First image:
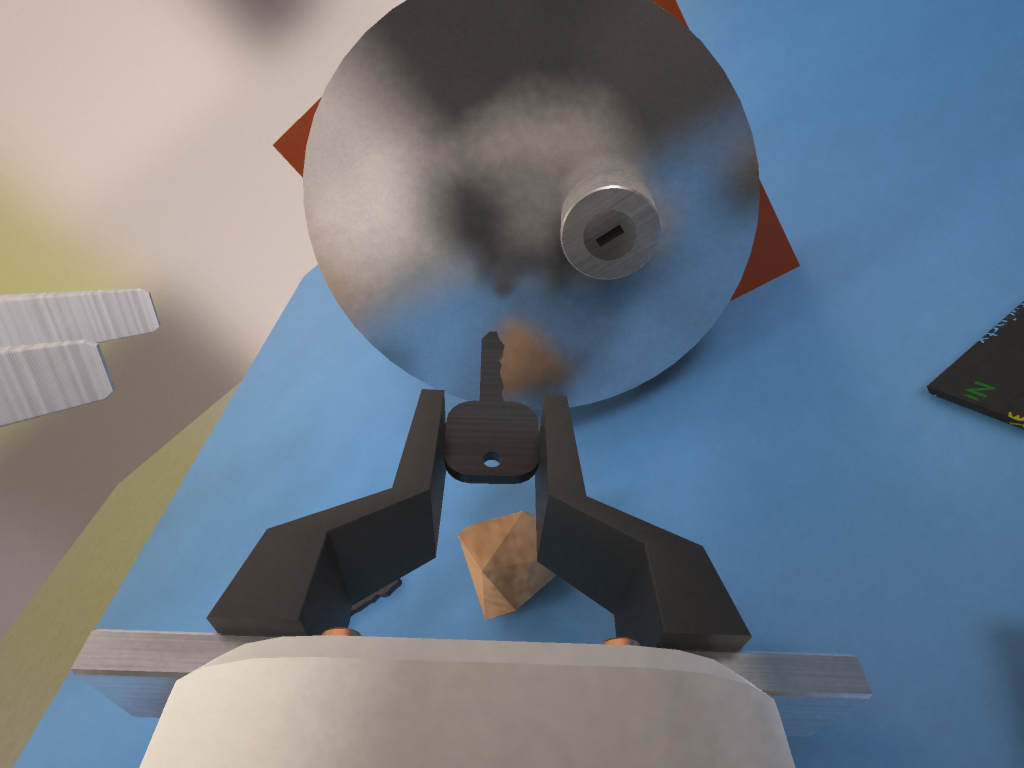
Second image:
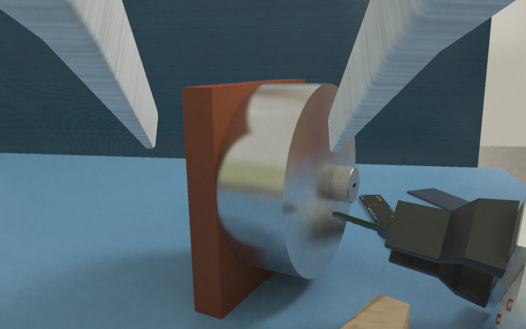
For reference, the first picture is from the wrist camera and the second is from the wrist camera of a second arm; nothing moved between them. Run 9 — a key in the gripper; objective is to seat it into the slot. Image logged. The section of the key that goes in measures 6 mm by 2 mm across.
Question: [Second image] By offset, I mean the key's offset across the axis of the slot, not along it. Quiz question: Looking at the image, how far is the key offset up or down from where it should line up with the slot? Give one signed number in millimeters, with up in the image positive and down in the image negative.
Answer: -17.8 mm

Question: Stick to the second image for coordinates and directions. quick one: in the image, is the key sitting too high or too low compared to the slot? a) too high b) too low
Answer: b

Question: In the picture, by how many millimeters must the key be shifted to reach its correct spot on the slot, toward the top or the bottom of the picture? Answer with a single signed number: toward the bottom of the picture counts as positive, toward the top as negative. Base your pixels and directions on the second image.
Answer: -17.8 mm

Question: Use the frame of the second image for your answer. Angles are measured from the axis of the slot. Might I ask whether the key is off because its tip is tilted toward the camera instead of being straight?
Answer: Yes

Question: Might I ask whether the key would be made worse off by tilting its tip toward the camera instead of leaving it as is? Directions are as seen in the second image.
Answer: Yes

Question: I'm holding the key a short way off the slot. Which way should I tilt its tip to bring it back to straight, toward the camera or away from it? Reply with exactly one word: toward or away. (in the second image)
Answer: away

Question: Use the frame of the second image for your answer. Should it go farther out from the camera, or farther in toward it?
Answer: Farther out from the camera, 34.8 mm.

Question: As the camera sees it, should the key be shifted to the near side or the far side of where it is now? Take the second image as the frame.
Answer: the far side

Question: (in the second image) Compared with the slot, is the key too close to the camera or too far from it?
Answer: Too close

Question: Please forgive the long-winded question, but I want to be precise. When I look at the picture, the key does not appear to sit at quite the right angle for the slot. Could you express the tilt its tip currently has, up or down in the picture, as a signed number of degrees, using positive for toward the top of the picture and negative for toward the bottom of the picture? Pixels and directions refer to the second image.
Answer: +9°
